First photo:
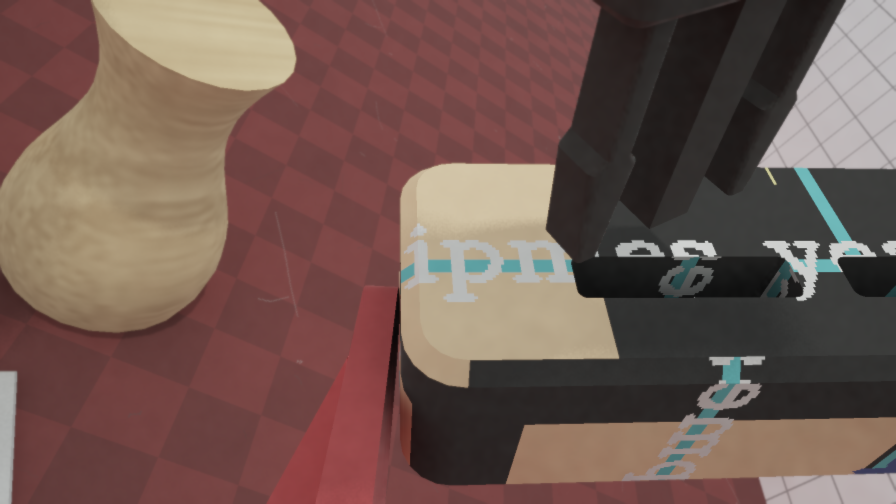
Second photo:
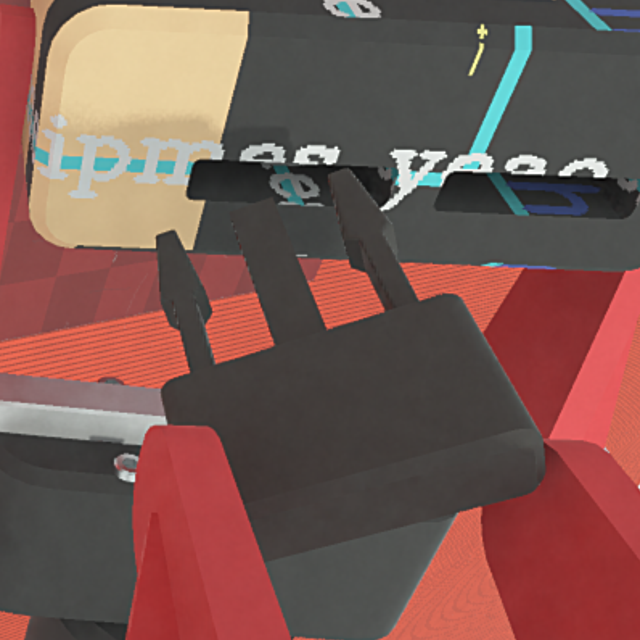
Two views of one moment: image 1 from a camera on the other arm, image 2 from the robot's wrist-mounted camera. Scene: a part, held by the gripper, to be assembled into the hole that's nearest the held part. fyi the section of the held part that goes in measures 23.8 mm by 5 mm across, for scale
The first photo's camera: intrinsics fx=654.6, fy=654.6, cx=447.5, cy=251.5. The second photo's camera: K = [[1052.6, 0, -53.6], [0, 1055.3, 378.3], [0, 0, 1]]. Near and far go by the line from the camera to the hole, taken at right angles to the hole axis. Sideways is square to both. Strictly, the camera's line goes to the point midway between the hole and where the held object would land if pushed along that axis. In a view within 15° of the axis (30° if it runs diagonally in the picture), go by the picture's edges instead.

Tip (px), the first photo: [648, 207]
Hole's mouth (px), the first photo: [686, 276]
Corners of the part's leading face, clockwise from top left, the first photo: [543, 227], [709, 159], [745, 189], [576, 264]
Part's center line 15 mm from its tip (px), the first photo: [704, 72]
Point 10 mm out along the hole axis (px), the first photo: [721, 209]
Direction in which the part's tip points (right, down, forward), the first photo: [-0.06, 0.66, 0.75]
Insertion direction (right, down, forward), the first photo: [-0.06, 0.66, 0.75]
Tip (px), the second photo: [254, 219]
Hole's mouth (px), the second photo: [291, 184]
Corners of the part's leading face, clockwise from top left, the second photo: [154, 235], [349, 166], [357, 203], [167, 268]
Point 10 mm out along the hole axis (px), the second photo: [313, 233]
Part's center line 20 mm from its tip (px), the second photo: [299, 337]
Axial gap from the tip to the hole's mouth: 9.3 mm
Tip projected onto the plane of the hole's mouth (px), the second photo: [237, 174]
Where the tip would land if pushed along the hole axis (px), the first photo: [623, 269]

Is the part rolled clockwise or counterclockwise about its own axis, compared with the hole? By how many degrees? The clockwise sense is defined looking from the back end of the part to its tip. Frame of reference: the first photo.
27° counterclockwise

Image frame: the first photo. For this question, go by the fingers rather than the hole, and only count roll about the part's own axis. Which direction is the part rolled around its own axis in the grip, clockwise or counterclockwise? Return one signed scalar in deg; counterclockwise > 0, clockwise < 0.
27

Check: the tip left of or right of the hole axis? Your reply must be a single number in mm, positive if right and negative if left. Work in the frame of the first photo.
-6.1

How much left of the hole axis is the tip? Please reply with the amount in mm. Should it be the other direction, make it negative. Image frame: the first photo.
6.1

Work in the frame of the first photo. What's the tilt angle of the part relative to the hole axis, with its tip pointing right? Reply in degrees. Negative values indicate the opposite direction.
0

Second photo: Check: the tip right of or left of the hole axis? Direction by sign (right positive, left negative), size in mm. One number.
-5.1
